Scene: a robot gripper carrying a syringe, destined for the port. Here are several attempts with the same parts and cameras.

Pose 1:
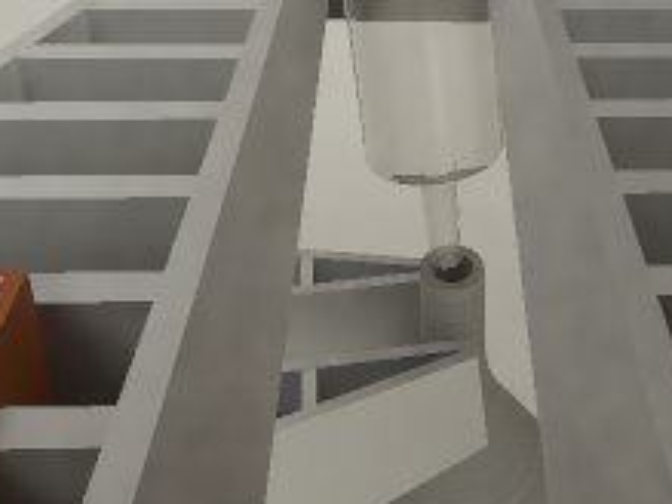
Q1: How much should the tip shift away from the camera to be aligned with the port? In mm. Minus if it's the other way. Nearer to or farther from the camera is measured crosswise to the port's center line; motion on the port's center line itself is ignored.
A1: +1.8
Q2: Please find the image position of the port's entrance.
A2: (451, 267)

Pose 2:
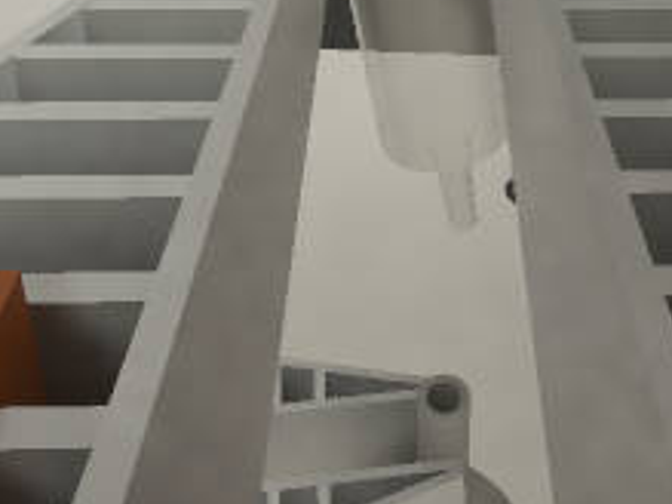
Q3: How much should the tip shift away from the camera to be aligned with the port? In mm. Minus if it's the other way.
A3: +4.2
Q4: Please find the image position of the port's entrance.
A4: (444, 397)

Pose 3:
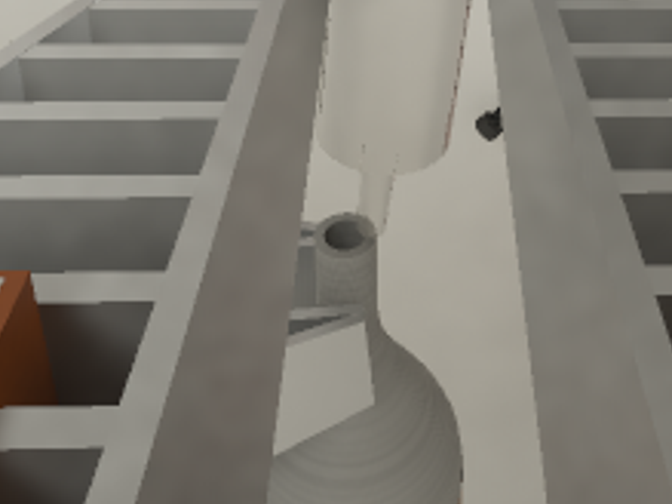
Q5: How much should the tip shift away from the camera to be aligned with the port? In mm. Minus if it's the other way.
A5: -0.7
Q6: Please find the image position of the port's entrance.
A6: (345, 234)

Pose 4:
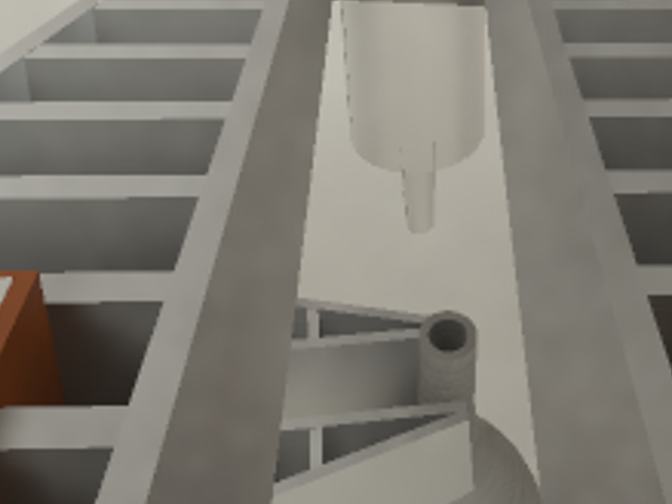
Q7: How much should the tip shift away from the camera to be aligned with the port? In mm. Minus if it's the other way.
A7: -2.6
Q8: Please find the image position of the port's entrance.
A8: (448, 335)

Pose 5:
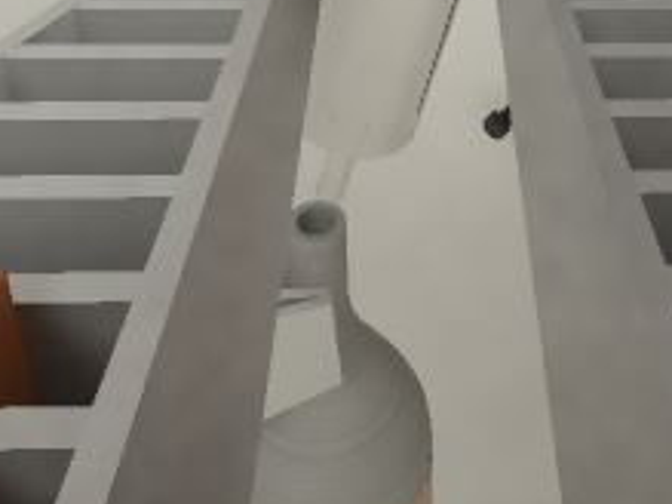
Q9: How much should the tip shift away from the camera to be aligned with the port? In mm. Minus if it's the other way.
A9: -0.7
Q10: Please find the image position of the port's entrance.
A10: (316, 221)

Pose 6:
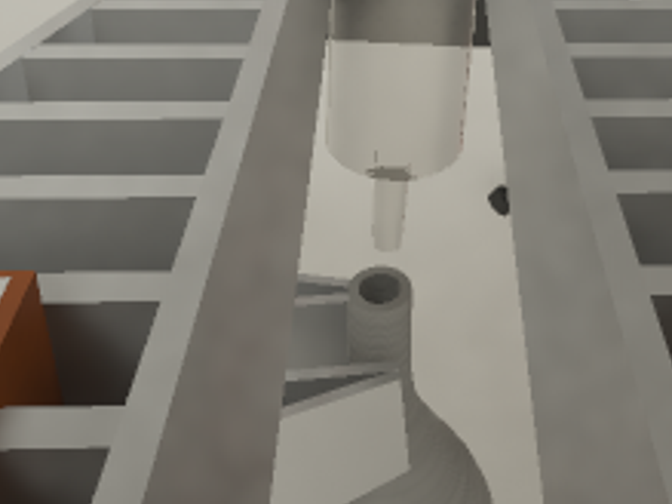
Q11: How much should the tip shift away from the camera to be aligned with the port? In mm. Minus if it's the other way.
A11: -3.4
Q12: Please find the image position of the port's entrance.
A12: (379, 288)

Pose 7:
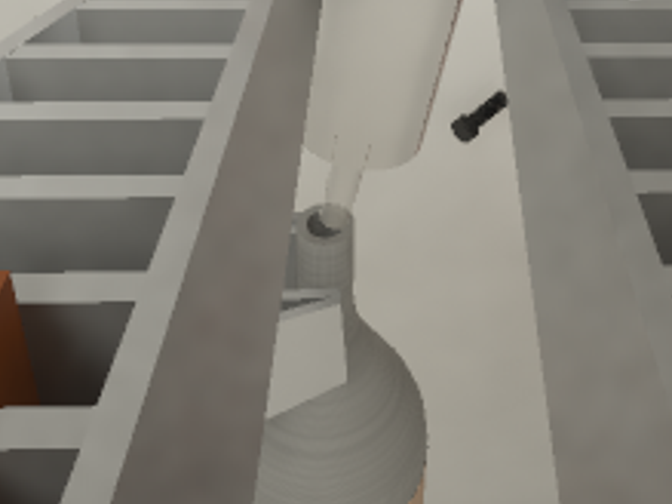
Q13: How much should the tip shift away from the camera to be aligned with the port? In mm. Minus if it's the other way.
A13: +7.9
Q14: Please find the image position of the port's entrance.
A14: (325, 223)

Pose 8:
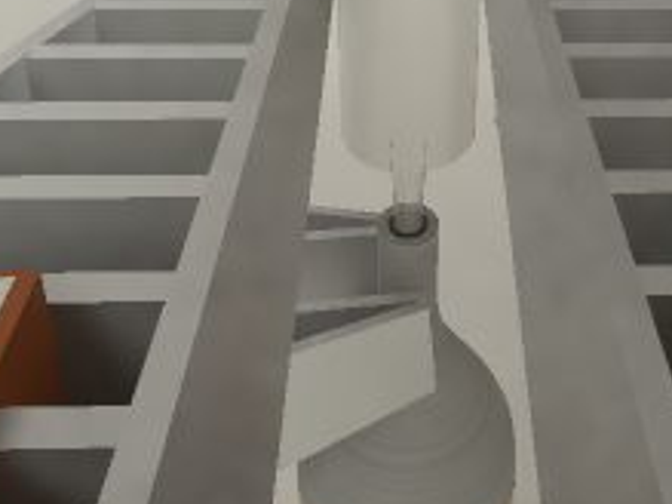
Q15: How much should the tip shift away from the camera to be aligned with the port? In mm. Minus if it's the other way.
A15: 0.0
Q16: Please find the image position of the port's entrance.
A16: (408, 223)
